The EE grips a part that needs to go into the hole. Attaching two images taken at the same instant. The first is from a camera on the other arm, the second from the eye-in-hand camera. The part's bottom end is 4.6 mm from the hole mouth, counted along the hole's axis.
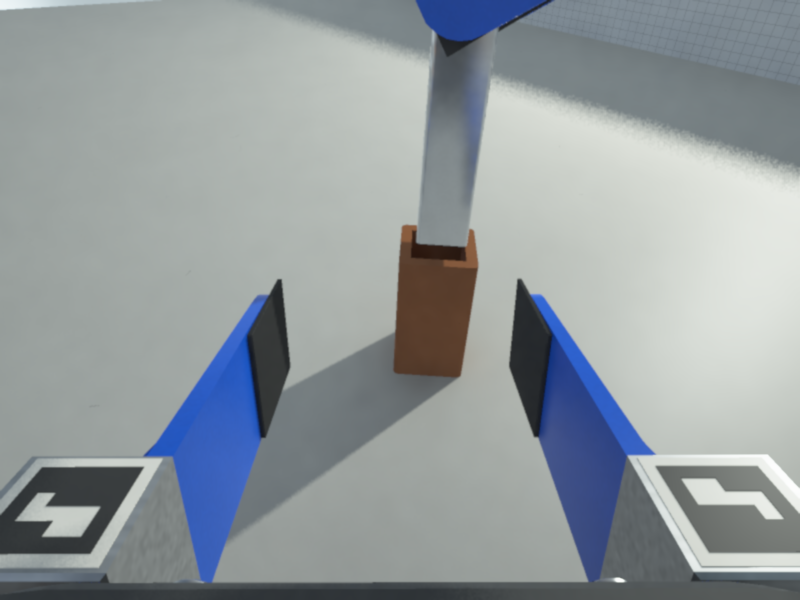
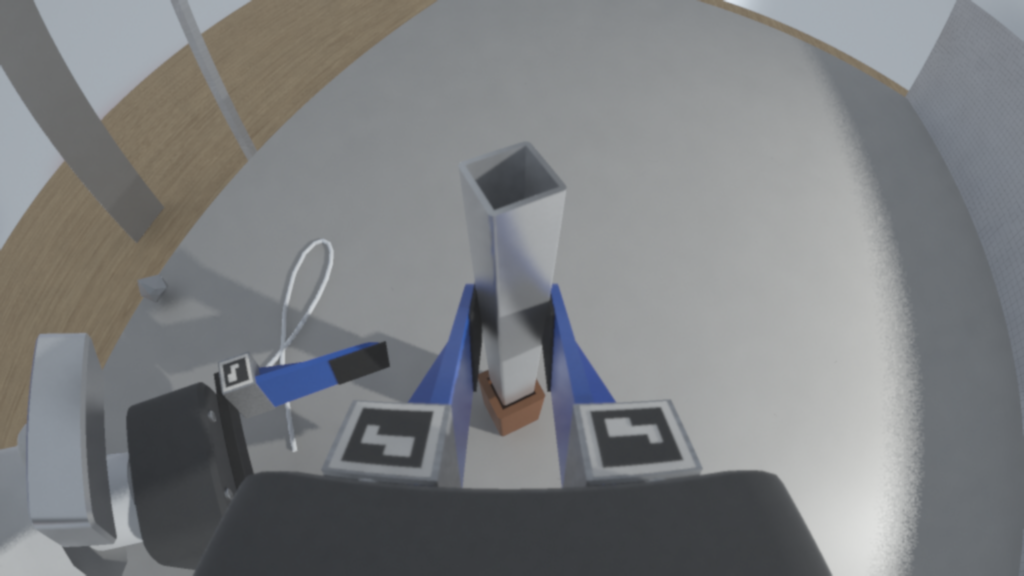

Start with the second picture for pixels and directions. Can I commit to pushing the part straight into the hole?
Yes. It's lined up and straight, so push it straight in.

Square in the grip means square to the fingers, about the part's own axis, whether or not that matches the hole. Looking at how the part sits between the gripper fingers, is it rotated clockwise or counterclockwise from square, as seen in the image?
Counterclockwise

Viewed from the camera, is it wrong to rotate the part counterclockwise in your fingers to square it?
Yes
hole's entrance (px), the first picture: (438, 245)
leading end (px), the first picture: (441, 232)
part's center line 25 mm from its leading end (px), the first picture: (450, 153)
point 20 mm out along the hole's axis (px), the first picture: (444, 185)
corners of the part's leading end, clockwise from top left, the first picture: (417, 218), (464, 221), (467, 246), (416, 243)
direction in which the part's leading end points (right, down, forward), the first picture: [-0.05, 0.79, 0.61]
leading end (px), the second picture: (511, 383)
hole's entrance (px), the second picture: (511, 385)
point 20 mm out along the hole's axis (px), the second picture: (511, 371)
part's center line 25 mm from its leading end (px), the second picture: (511, 364)
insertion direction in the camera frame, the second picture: [0.00, 0.51, 0.86]
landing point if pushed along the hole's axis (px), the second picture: (511, 386)
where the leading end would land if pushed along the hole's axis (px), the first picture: (439, 245)

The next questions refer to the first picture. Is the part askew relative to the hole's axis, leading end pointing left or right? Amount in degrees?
0°

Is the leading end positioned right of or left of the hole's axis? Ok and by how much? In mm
right, 0.5 mm
